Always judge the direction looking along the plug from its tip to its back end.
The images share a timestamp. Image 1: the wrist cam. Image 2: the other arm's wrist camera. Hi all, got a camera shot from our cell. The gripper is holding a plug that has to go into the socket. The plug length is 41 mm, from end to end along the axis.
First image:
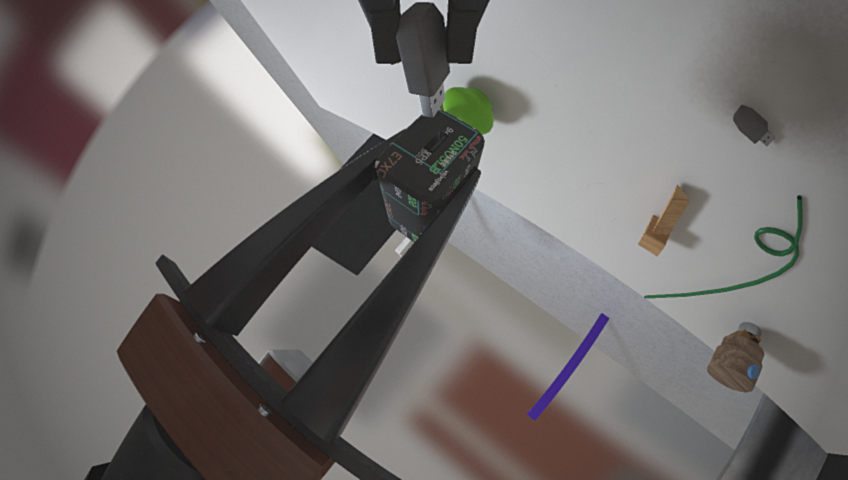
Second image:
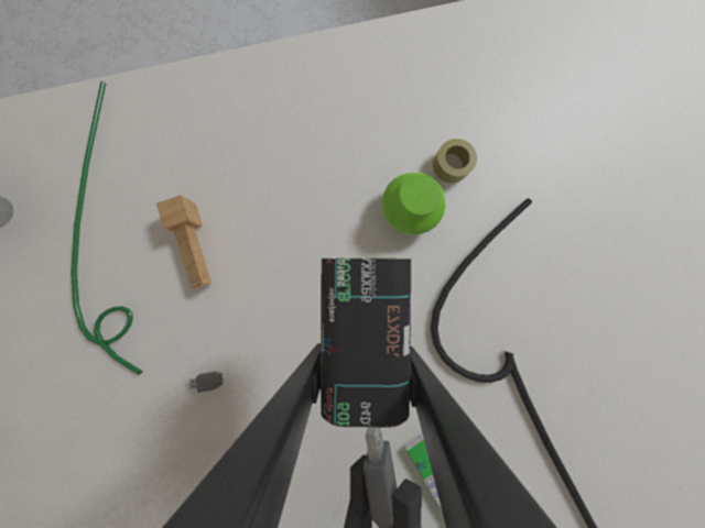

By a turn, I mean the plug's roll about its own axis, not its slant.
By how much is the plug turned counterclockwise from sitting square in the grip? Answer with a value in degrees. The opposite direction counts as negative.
25

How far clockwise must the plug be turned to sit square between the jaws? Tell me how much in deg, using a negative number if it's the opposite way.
25

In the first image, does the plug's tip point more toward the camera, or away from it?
away
